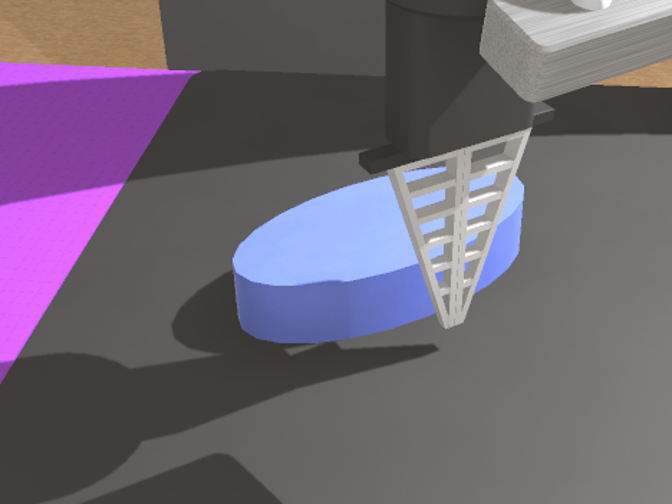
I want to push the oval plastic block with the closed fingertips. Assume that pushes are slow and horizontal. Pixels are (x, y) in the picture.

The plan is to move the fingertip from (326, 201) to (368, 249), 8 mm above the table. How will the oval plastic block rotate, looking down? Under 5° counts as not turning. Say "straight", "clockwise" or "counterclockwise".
straight
